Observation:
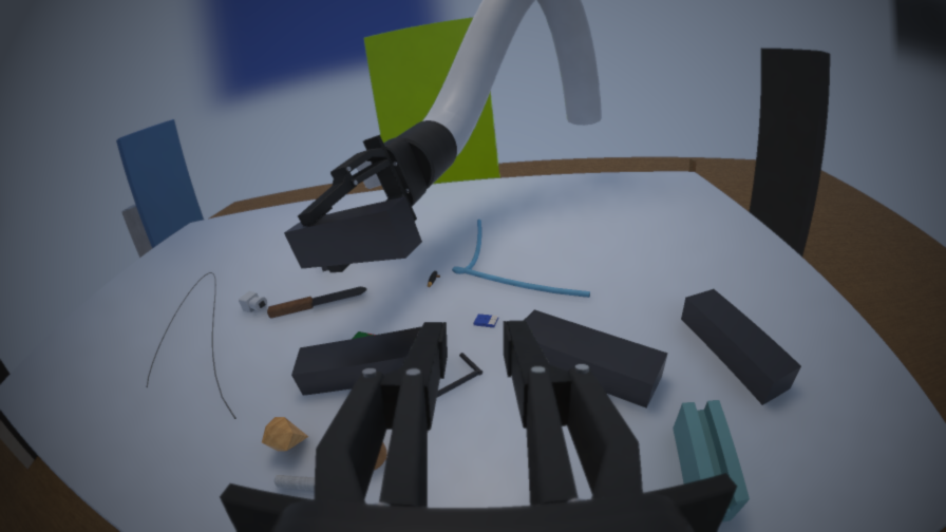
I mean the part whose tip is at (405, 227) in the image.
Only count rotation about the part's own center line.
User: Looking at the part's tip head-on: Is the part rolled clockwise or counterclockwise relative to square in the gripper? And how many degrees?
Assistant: clockwise, 6 degrees

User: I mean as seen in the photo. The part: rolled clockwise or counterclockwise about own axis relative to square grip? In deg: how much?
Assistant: clockwise, 6 degrees

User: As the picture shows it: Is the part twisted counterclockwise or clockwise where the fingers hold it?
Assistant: clockwise
